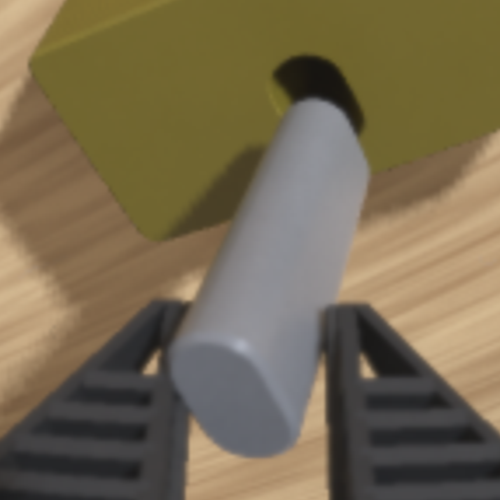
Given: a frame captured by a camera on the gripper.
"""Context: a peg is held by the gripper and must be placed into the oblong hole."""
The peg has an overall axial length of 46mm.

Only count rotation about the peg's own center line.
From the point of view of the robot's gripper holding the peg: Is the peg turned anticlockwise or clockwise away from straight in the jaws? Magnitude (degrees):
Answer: Anticlockwise, 26°

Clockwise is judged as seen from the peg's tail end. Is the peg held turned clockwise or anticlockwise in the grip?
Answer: Anticlockwise

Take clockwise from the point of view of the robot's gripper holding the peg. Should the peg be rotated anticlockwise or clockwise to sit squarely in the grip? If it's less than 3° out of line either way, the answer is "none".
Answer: Clockwise
